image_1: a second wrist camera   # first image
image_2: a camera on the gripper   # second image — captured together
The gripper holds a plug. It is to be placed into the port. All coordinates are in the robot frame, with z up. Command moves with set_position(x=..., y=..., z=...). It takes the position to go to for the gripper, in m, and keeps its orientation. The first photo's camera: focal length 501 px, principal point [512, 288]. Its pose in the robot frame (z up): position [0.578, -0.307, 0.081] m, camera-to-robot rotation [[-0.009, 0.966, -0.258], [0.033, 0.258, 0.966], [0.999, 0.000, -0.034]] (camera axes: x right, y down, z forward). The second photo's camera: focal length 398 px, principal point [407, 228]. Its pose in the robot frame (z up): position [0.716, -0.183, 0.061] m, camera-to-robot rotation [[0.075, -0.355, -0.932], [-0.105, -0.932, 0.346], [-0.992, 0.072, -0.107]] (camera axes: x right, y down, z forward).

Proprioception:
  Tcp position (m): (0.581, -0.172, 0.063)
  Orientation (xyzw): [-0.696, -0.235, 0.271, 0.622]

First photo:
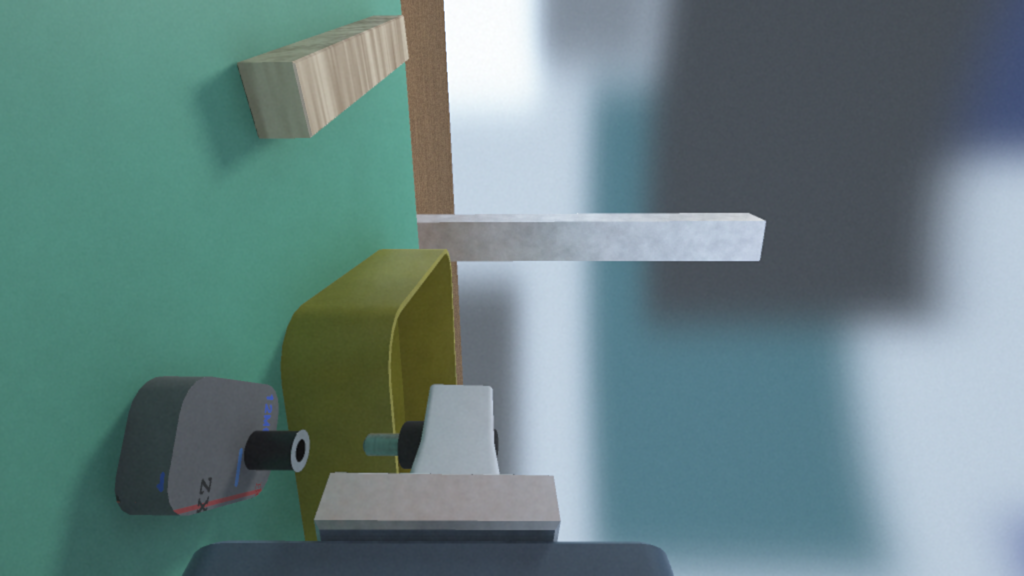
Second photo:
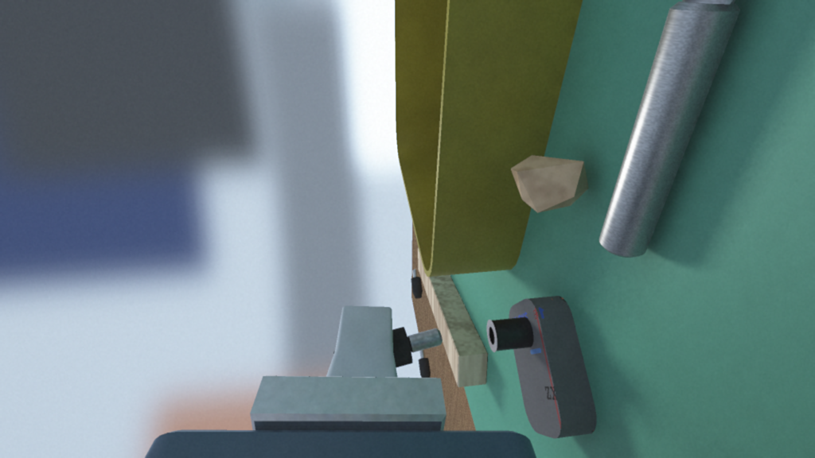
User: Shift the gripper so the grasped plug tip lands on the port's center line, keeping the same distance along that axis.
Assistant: set_position(x=0.583, y=-0.174, z=0.063)
